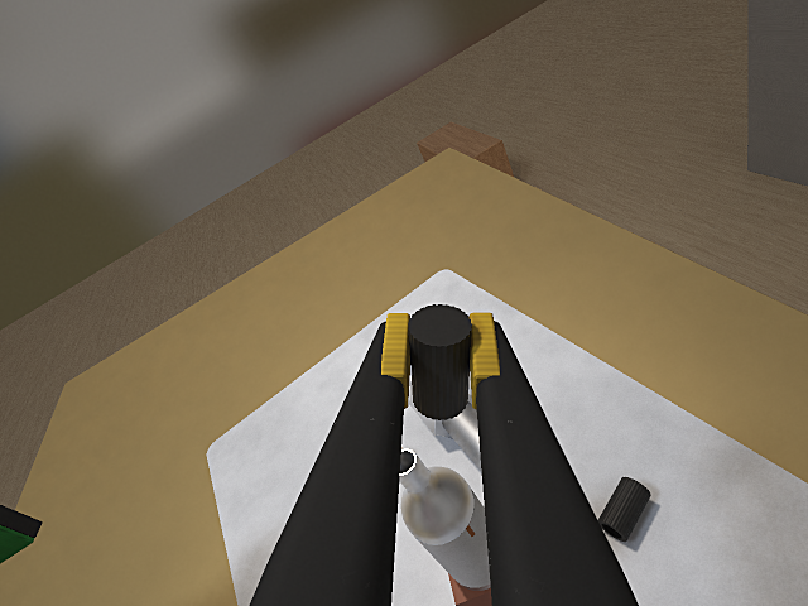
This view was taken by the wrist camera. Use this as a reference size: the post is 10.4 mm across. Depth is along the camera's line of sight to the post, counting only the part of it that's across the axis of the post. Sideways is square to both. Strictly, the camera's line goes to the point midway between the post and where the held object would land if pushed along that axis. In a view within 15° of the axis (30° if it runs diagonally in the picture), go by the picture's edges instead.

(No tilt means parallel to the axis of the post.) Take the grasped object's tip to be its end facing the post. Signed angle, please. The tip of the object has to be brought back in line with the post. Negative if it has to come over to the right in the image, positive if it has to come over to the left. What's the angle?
-19°
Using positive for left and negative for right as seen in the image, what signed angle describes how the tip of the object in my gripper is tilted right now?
19°
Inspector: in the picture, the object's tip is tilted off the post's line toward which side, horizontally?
Left
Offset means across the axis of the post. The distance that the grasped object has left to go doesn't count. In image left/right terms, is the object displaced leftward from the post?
No
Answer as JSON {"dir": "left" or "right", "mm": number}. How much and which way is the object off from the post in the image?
{"dir": "right", "mm": 21}
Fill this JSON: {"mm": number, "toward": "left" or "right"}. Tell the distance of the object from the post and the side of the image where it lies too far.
{"mm": 21, "toward": "right"}
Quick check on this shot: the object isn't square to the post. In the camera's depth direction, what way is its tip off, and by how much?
Away from the camera, 10°
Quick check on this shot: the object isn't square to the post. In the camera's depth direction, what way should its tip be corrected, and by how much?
Toward the camera, 10°
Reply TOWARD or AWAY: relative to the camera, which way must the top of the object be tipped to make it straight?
AWAY
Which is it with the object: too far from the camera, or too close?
Too close to the camera, 16 mm.
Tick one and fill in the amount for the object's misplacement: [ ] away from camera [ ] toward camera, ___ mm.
Toward camera, 16 mm
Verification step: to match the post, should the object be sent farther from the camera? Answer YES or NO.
YES
